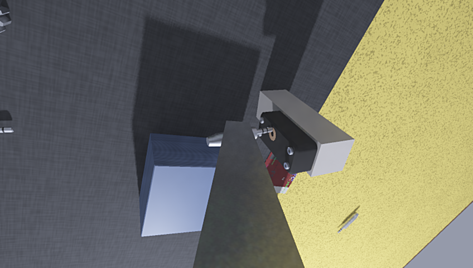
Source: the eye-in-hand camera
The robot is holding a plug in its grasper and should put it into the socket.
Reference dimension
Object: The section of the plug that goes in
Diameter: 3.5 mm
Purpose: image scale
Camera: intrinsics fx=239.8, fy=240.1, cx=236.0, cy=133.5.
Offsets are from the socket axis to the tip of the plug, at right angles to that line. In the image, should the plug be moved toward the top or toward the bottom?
Bottom

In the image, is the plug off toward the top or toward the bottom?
Top

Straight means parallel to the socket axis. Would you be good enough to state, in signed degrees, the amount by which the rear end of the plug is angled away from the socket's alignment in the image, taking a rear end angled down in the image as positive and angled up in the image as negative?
+4.0°

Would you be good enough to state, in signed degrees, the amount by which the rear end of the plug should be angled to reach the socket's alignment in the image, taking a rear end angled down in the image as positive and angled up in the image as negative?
-4.0°

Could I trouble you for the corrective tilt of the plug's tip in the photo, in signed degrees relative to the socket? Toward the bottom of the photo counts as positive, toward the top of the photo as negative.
+4.0°

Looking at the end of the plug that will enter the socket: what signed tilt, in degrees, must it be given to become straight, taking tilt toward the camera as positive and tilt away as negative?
3.5°

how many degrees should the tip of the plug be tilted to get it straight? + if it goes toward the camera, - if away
+3.5°

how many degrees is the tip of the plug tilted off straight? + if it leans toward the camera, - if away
-3.5°
